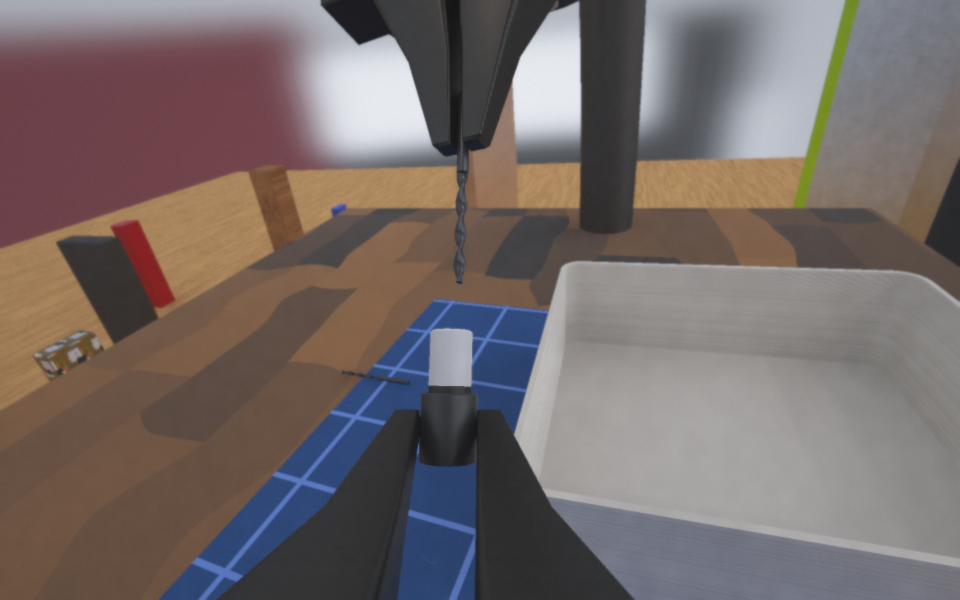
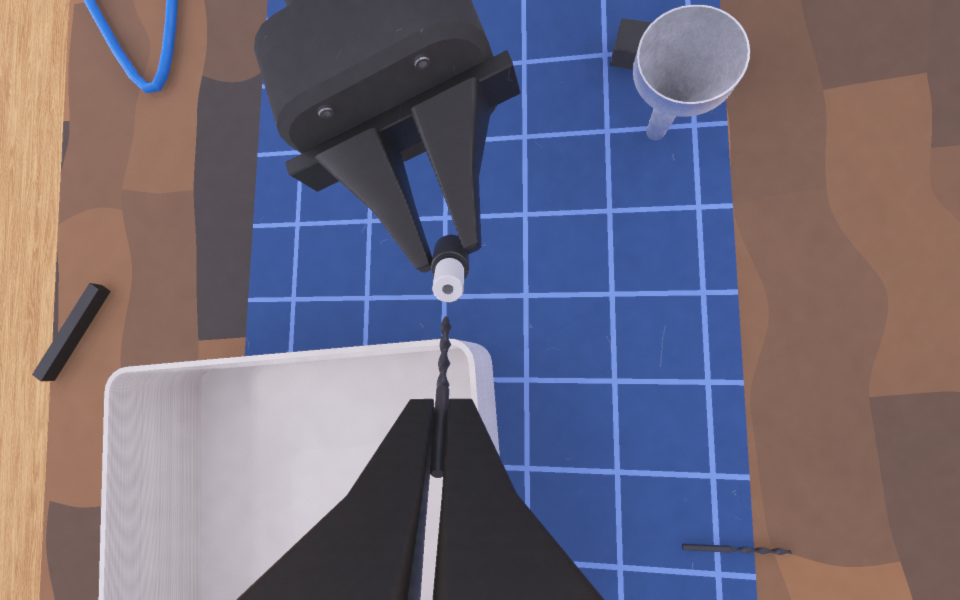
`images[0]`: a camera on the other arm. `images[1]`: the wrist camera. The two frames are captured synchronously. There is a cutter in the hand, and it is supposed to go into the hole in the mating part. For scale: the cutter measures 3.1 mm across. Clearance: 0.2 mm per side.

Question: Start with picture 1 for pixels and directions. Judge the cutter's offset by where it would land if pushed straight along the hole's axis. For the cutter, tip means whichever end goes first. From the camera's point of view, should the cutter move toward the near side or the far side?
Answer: Toward the near side.

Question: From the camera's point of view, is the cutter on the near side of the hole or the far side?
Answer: The far side.

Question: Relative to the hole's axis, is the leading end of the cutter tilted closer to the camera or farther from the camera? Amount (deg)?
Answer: closer, 2°
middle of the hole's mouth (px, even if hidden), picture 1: (451, 331)
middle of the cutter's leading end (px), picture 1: (459, 282)
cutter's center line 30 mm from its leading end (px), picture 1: (462, 165)
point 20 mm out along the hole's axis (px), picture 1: (454, 244)
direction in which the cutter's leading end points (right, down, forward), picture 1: [-0.02, 0.98, -0.20]
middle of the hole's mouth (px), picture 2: (448, 289)
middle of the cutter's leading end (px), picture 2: (446, 320)
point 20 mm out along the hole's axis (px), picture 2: (444, 327)
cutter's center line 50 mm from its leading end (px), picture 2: (437, 473)
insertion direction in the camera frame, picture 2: [-0.02, -0.52, 0.85]
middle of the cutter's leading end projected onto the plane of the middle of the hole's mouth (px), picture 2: (448, 299)
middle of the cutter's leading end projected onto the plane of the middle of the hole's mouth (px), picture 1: (457, 332)

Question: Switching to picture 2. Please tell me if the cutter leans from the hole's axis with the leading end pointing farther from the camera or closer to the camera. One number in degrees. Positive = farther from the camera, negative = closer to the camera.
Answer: -1

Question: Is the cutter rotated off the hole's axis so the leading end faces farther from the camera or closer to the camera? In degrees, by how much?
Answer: closer, 1°

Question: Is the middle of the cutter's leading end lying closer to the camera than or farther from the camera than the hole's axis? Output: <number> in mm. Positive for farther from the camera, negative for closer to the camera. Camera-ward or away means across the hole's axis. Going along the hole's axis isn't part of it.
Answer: 3
